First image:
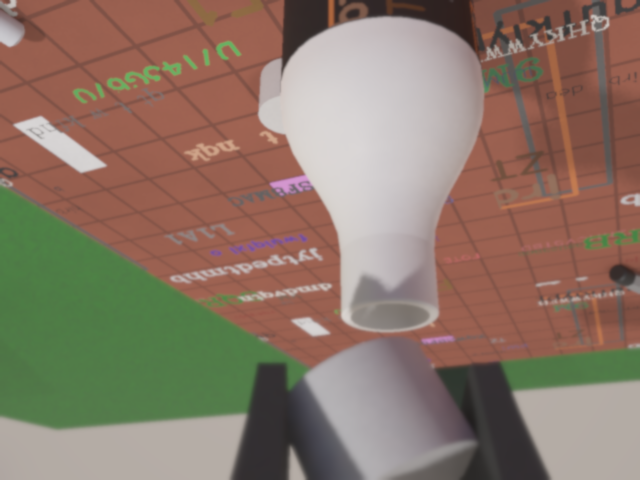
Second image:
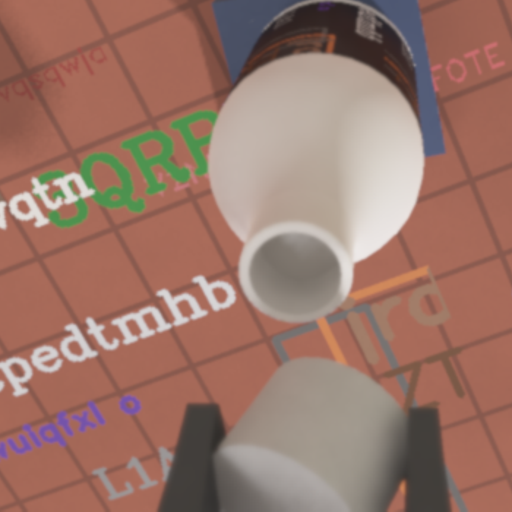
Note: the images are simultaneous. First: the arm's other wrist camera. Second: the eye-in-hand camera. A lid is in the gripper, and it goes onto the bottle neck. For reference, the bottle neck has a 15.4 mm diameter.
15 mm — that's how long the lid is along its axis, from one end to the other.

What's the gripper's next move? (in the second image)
Swing the lid's back end 23° to the right and 16° nearer to the camera, pivoting on its leading end. Move the lid 8.4 mm to the left and 12.2 mm nearer to the camera. Then slide it straight on.
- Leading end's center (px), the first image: (350, 384)
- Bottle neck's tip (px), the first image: (389, 317)
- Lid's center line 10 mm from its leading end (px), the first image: (386, 451)
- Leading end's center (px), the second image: (342, 419)
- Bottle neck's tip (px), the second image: (295, 274)
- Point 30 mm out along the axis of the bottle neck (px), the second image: (270, 407)
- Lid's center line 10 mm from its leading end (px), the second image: (304, 479)
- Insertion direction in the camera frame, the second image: [0.01, -0.36, 0.93]
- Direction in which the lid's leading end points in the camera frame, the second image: [0.42, -0.51, 0.75]
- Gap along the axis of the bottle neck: 13.9 mm
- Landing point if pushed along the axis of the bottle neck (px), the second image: (346, 358)
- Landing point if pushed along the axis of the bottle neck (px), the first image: (349, 286)
